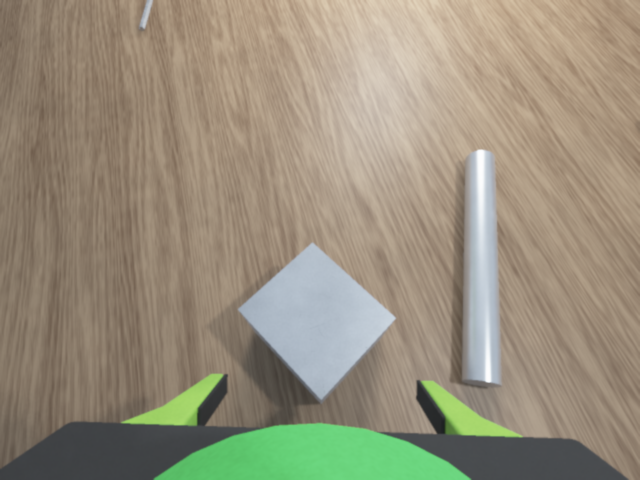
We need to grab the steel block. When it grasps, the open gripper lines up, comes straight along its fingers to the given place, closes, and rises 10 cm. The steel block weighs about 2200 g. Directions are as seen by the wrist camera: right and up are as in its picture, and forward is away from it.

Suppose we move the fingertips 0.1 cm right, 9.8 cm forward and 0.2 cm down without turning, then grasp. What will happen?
A finger hits the steel block on the way in.

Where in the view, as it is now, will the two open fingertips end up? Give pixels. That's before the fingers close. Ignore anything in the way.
[266, 329] and [379, 332]

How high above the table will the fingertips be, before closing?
3.3 cm

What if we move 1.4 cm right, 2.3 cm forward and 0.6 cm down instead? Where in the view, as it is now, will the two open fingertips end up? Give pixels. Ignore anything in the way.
[270, 377] and [434, 382]

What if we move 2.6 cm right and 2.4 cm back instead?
[286, 409] and [511, 416]

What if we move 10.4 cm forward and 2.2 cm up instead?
[265, 291] and [376, 294]

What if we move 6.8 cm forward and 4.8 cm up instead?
[256, 256] and [385, 260]
